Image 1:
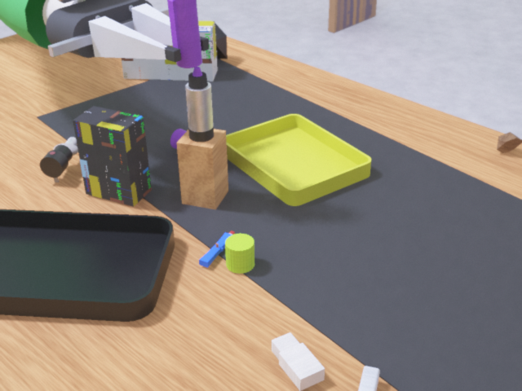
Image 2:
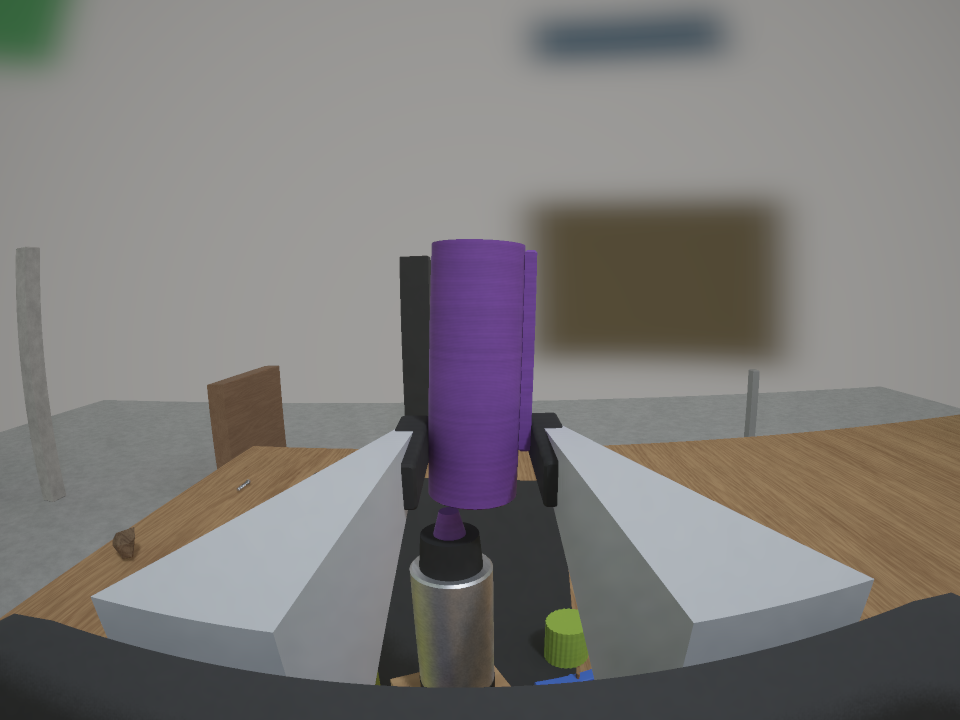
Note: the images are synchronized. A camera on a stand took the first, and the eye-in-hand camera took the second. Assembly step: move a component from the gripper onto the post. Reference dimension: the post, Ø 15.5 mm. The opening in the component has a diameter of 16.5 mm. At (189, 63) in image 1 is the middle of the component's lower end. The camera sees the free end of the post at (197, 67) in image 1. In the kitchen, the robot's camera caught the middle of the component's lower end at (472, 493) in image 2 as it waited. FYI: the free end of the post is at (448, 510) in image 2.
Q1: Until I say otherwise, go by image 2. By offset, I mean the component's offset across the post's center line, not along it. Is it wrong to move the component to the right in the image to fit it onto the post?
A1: Yes
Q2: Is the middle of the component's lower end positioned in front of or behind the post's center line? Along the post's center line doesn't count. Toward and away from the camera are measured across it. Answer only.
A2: in front
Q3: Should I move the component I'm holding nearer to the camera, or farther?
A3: I should move it farther.
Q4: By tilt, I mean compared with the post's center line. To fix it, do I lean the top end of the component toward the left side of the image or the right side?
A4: Left side
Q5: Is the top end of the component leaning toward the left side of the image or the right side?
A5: Right side
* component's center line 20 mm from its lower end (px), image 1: (186, 38)
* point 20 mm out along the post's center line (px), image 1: (195, 43)
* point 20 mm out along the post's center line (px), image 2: (445, 427)
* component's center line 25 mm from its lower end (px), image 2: (475, 383)
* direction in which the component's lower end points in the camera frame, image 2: [-0.03, 0.99, 0.12]
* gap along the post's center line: 5.2 mm
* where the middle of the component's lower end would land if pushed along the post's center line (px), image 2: (472, 513)
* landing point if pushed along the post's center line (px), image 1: (190, 69)
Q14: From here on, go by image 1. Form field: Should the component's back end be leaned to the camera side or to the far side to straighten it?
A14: The back end should be leaned 2° to the far side.
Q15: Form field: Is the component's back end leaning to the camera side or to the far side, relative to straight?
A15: The back end leans 2° to the camera side.
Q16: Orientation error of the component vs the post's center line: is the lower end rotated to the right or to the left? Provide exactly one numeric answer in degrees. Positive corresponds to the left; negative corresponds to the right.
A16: -2
